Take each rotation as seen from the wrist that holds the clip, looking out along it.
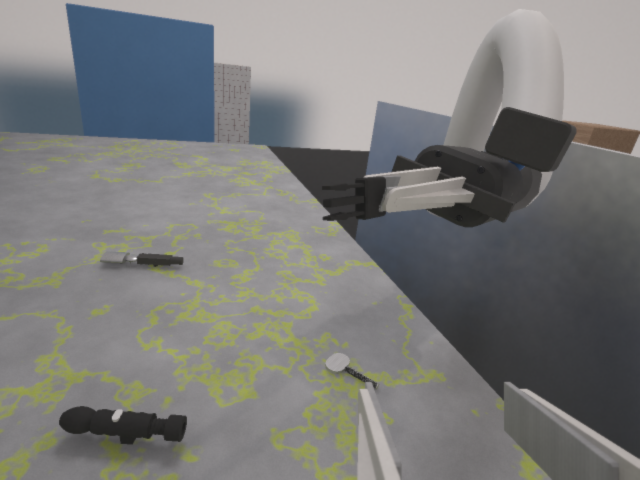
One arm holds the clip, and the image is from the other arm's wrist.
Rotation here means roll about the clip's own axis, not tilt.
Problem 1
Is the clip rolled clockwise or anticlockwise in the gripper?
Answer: Clockwise
